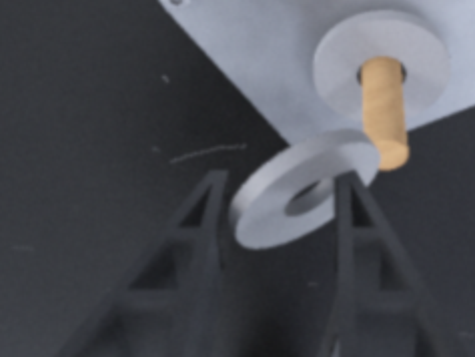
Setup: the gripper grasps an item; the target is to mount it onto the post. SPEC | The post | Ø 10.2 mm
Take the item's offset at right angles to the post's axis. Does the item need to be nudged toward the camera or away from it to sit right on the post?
Away from it
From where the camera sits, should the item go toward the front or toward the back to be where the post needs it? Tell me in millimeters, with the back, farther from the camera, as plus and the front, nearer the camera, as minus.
+6.9 mm
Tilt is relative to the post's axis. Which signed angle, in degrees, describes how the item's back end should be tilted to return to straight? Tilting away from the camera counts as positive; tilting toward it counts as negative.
-14°
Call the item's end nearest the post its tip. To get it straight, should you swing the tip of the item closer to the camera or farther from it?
farther
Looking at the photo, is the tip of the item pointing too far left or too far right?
It's pointing too far left.
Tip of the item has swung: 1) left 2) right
1
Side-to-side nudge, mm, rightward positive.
19.2 mm
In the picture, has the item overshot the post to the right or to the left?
It has overshot to the left.
